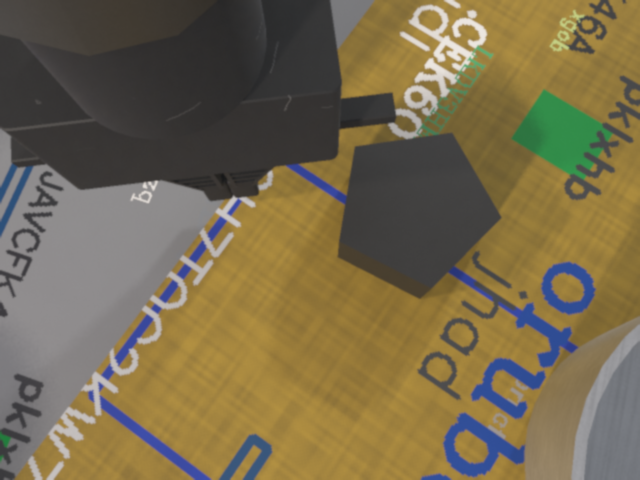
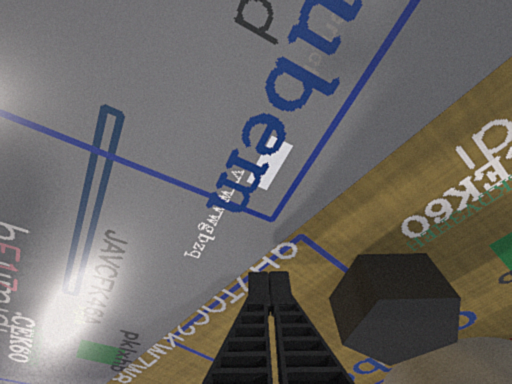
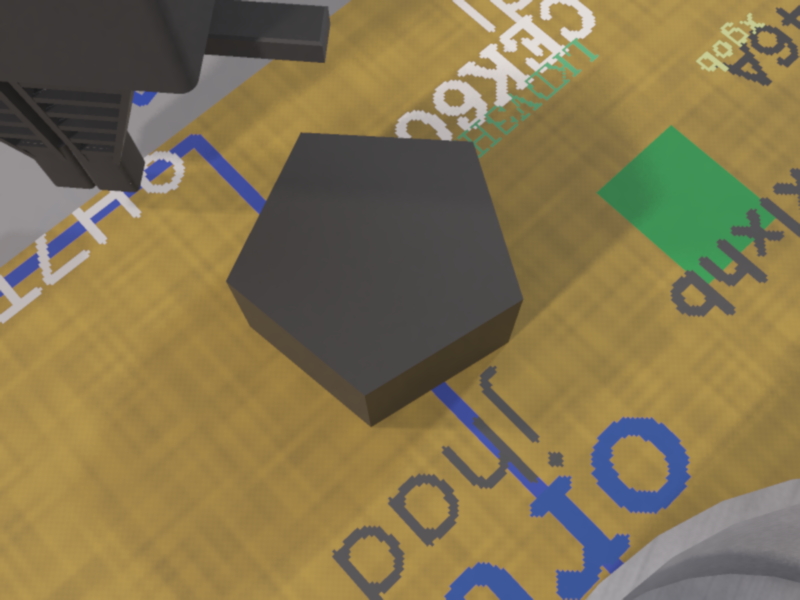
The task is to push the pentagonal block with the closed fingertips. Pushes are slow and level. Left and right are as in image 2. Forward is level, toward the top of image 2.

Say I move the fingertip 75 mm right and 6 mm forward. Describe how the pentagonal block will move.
It slides, and turns clockwise by about 45° (seen from above).

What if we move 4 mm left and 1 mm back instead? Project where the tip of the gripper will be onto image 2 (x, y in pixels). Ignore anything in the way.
(261, 277)
